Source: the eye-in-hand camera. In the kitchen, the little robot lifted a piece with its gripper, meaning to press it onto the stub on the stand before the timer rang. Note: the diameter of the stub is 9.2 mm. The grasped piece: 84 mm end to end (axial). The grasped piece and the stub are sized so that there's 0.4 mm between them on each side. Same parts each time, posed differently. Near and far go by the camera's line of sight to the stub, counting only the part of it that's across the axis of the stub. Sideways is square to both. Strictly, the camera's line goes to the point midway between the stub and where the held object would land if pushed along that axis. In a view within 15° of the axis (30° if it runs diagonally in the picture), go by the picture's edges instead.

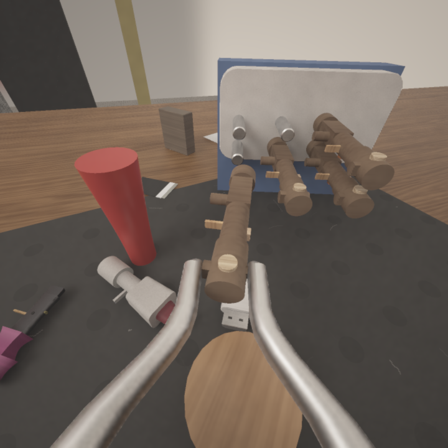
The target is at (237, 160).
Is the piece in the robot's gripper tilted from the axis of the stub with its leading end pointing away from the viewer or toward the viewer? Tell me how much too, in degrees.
away, 1°

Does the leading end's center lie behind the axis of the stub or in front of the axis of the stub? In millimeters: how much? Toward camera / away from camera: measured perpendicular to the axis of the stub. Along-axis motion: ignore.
in front, 2 mm

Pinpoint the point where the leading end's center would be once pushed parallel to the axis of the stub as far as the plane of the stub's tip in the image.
(242, 157)

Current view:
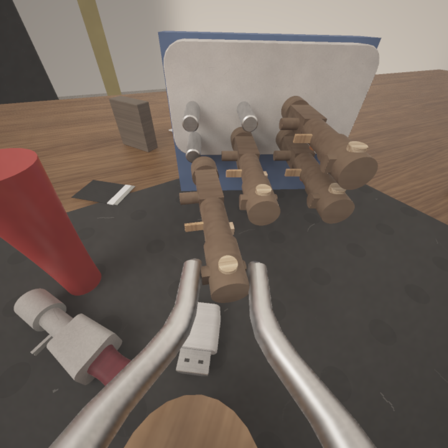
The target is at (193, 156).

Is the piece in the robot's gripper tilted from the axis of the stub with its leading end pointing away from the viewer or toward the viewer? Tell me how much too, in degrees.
toward, 1°

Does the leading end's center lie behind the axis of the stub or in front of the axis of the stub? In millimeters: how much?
behind, 5 mm

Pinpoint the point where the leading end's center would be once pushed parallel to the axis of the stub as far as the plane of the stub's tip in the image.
(203, 165)

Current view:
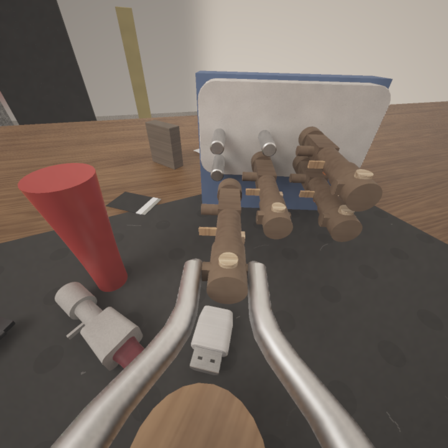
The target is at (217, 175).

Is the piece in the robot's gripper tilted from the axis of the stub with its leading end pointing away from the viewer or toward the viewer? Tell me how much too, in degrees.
away, 5°

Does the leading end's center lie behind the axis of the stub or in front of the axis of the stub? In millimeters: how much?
behind, 4 mm

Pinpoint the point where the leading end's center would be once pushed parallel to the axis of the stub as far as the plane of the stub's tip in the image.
(229, 182)

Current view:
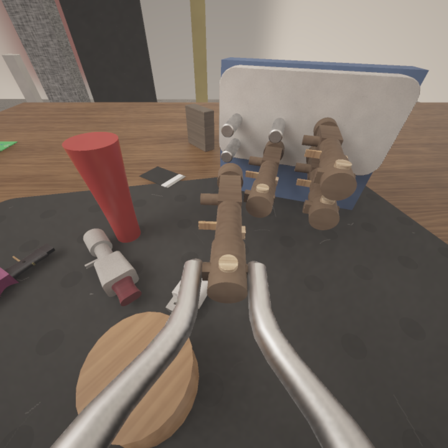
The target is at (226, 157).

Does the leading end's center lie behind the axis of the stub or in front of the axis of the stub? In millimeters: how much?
in front, 7 mm

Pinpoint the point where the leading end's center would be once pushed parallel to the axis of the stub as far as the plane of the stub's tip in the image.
(240, 156)

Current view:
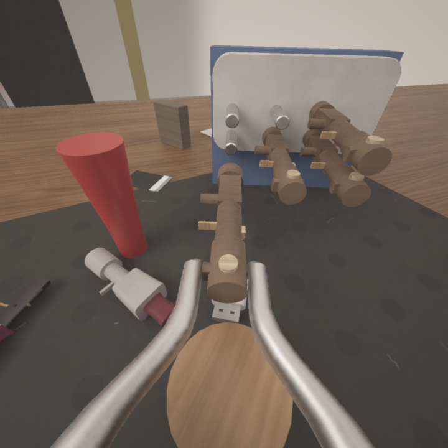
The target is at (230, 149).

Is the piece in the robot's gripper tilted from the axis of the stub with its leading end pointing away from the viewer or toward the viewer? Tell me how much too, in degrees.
0°

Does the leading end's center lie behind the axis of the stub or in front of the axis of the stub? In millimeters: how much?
behind, 5 mm

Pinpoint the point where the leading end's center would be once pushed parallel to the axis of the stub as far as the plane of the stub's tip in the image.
(230, 156)
